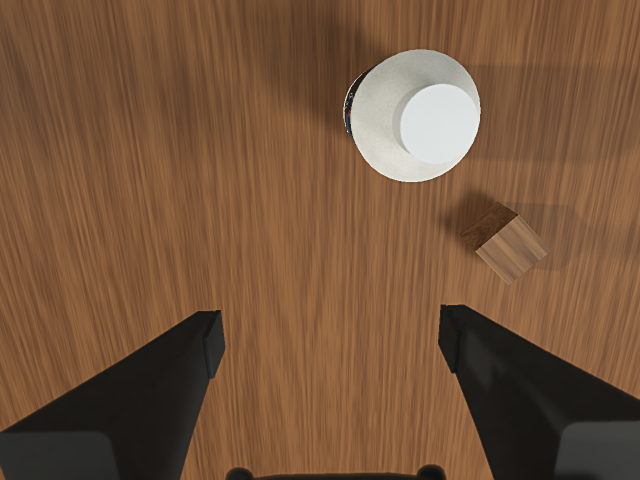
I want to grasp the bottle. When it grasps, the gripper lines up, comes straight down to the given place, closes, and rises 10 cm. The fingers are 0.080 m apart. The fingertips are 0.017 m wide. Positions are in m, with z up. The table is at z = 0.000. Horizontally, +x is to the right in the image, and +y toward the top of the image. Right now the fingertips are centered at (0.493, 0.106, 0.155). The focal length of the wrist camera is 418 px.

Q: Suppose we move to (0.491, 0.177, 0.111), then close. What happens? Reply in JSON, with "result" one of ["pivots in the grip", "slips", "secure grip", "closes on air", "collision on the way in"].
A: {"result": "collision on the way in"}

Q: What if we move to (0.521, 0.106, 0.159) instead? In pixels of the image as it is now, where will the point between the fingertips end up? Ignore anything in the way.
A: (408, 332)

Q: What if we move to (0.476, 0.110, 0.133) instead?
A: (291, 289)

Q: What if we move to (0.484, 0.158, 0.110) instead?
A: (310, 167)

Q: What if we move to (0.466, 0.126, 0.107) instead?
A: (271, 235)

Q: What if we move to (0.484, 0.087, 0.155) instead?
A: (308, 369)

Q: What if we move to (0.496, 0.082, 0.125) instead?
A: (335, 339)

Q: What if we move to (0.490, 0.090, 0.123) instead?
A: (324, 320)

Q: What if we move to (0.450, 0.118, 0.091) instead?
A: (244, 240)
